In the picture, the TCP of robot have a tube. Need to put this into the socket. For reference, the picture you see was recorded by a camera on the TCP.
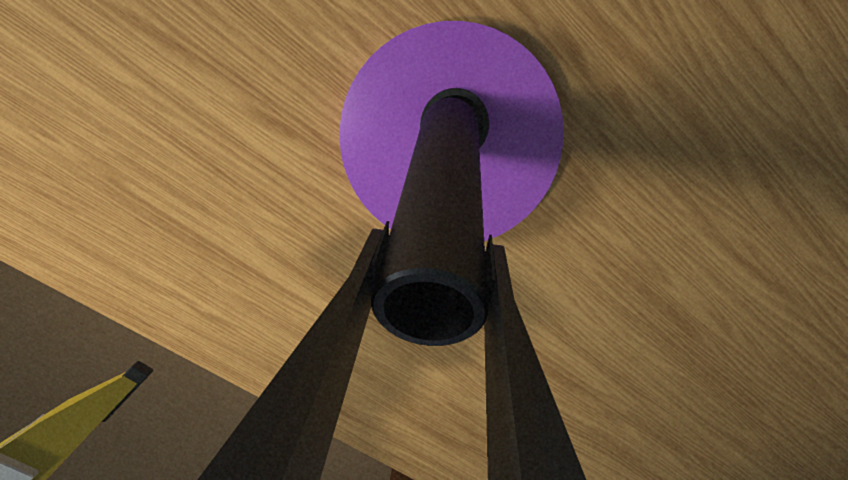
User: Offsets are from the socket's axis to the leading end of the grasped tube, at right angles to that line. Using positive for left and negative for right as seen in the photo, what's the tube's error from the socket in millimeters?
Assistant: +2.6 mm

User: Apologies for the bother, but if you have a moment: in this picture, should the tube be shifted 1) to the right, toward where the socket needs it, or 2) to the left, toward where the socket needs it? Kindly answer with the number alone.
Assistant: 1

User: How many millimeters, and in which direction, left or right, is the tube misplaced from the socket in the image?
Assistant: 2.6 mm, left

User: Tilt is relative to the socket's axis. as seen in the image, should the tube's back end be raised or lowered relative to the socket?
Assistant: it should be raised.

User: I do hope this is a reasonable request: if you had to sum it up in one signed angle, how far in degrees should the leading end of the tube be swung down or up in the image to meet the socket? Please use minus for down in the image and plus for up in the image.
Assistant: -10°

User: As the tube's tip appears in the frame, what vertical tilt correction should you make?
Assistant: Tip tilted down
